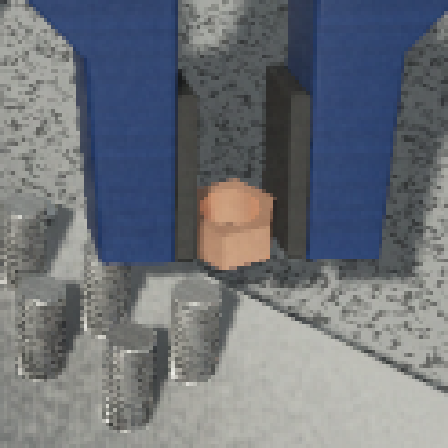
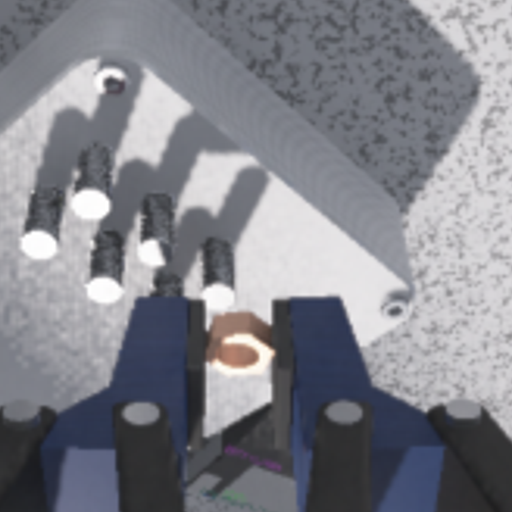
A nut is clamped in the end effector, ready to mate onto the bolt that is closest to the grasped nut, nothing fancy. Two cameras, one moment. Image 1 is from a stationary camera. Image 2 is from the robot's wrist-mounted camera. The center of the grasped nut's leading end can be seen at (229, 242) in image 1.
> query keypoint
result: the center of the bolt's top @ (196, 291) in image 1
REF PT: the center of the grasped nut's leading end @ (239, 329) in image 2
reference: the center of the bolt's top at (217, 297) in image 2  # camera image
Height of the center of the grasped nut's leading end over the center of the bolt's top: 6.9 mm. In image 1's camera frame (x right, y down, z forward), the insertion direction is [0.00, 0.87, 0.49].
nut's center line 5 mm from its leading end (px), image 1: (230, 208)

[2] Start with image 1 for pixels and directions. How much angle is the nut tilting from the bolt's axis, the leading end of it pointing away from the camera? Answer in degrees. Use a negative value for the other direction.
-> 4.4

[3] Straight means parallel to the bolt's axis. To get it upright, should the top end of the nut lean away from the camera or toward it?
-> away
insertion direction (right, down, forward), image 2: [0.00, -0.59, 0.81]
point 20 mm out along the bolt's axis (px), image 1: (207, 146)
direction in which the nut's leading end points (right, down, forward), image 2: [0.07, -0.64, 0.77]
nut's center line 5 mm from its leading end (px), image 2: (237, 355)
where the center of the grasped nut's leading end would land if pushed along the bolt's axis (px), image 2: (239, 298)
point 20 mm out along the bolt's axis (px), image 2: (217, 394)

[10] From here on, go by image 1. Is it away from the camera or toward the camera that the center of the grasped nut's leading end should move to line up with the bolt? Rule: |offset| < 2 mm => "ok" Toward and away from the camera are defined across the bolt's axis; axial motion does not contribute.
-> ok

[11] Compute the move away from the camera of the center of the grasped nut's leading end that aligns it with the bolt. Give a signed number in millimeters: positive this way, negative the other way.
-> -0.6
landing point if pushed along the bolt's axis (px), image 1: (225, 291)

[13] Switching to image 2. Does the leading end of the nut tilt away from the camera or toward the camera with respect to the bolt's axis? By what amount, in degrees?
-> 3.7° toward

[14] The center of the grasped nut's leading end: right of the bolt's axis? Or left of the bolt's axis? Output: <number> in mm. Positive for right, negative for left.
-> 3.4

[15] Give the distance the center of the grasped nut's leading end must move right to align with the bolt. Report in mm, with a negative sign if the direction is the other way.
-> -3.4
